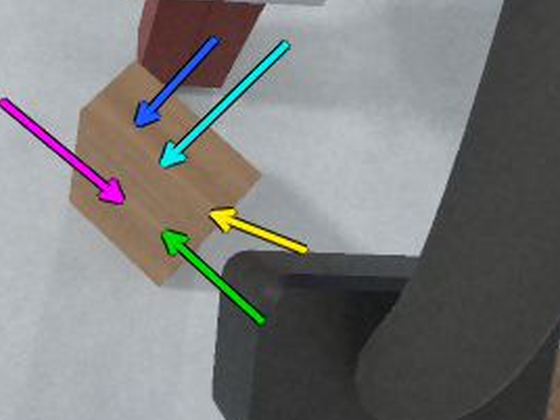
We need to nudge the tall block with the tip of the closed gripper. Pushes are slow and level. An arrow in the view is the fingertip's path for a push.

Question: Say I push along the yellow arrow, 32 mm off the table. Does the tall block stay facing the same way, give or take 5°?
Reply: Yes.
